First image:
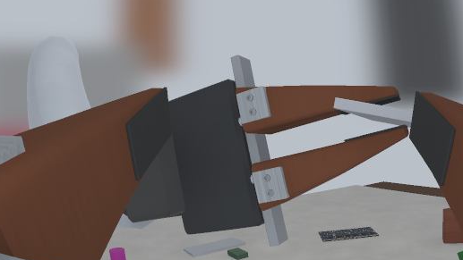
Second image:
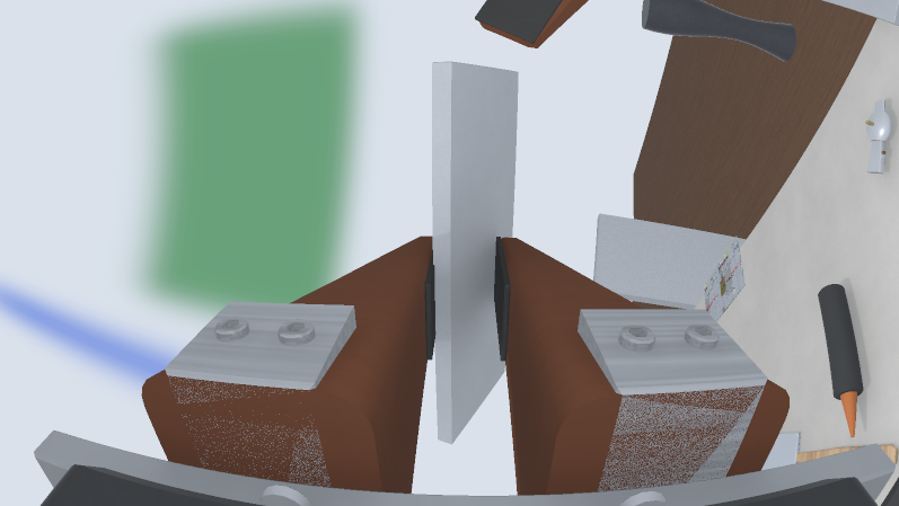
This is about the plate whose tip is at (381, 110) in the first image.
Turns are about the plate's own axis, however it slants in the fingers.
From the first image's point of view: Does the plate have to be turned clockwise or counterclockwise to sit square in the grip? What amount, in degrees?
Counterclockwise, 25 degrees
